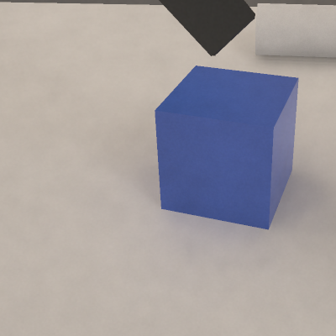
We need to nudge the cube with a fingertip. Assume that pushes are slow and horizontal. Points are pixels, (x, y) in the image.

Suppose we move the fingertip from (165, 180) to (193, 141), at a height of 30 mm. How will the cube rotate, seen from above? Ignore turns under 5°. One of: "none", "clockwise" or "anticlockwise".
clockwise
